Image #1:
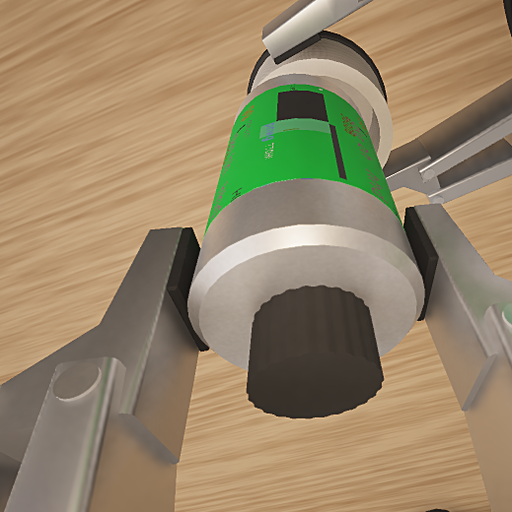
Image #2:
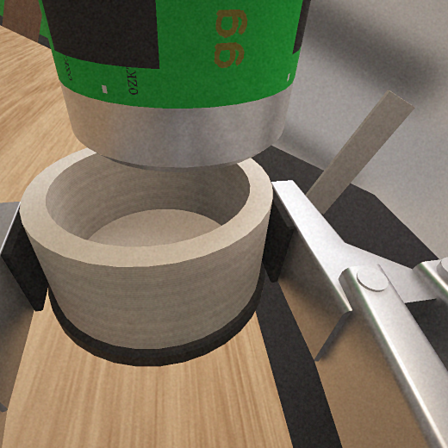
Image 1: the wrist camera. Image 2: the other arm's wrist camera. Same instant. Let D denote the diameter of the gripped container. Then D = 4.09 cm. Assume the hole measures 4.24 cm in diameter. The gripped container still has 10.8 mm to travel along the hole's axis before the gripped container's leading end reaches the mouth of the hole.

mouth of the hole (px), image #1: (319, 140)
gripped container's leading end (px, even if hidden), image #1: (302, 142)
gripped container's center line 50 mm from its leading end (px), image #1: (308, 244)
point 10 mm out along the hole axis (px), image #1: (320, 155)
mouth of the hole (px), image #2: (150, 181)
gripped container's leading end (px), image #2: (179, 125)
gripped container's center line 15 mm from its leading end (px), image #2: (177, 39)
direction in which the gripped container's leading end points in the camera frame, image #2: [-0.02, 0.75, 0.66]
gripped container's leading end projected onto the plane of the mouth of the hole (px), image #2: (181, 173)
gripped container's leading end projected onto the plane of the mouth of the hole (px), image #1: (302, 126)
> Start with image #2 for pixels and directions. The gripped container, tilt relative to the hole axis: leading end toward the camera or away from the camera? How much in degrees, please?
away, 3.1°
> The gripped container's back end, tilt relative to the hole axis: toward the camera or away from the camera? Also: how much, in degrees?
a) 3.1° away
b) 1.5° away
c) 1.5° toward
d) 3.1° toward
d
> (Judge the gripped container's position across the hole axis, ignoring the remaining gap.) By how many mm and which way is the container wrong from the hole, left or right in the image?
6.8 mm right
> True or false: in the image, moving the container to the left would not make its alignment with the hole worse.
True
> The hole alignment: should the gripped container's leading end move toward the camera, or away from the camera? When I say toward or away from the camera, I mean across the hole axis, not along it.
toward
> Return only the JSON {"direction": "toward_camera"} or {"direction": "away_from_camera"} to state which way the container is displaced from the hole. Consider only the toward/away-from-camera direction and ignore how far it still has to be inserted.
{"direction": "away_from_camera"}
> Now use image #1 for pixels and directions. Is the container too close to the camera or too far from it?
Too close
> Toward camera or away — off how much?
4.7 mm toward the camera.
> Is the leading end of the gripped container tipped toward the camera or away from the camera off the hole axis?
away
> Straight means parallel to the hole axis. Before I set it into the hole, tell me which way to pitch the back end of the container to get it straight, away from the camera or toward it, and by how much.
Away from the camera by 2.0°
